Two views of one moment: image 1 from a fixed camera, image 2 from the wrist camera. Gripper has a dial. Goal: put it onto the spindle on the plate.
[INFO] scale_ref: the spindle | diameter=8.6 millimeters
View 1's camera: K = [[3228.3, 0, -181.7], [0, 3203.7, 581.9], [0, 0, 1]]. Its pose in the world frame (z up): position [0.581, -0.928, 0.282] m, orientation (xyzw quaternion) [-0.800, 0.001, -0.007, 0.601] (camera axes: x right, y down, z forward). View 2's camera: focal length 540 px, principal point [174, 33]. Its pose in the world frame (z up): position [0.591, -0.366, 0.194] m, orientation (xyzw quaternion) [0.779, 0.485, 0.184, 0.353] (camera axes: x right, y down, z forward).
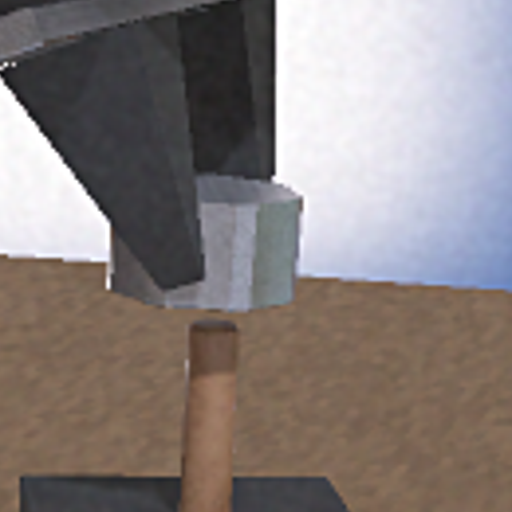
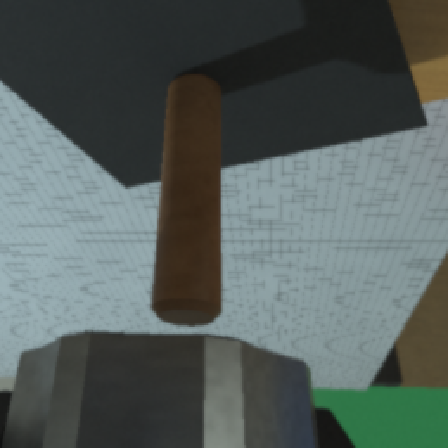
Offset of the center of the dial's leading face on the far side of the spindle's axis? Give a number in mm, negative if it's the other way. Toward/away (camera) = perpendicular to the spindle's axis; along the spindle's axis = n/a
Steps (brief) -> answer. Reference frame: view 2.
View 2: leading end at [164, 365], spindle at [186, 318]
View 1: leading end at [200, 293], spindle at [213, 323]
Let g be the gap along the axis, d the offset away from view 2's camera, and s the offset to the right in view 2
s ≈ -2.2 mm
In view 2 it looks 4.7 mm out along the axis: 0.96 g + 0.27 d = 4.7
In view 1 it looks -2.3 mm across the axis (right is positive): 0.94 d + 0.35 s = -2.3
Solving: g = 5.4 mm, d = -1.6 mm
Answer: -1.6
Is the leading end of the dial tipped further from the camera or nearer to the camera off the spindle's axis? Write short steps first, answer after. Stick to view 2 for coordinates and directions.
If it were straight, the dial would be seen about 78° from end-on
It's seen about 80° from end-on
Its rear end leans 80 - 78 = 2° further from the camera, so its leading end points nearer to the camera
Answer: nearer
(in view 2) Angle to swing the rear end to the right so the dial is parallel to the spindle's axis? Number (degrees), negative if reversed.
-1
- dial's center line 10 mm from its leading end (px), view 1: [205, 234]
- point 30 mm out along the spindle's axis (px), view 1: [221, 145]
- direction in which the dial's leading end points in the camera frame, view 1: [-0.04, 0.96, 0.28]
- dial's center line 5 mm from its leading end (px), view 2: [162, 420]
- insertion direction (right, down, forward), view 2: [0.06, -0.73, 0.68]
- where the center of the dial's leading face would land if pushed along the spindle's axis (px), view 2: [167, 312]
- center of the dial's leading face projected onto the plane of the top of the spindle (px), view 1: [199, 324]
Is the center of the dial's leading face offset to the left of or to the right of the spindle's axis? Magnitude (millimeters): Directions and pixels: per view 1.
2.3 mm left
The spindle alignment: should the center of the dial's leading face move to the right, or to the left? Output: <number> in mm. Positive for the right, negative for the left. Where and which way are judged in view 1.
2.3
